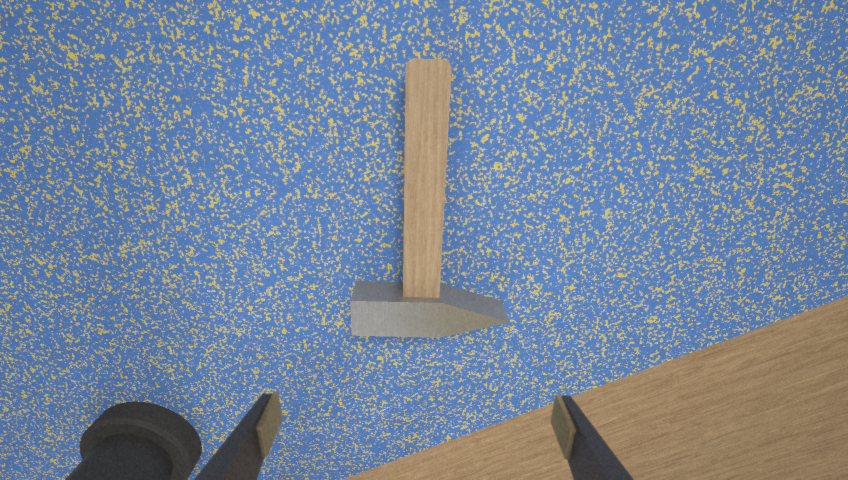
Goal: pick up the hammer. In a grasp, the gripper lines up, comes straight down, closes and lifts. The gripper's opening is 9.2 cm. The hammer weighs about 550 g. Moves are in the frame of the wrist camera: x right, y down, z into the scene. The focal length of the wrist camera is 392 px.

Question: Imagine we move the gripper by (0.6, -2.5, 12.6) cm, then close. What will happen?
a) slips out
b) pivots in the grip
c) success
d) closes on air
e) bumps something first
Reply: d
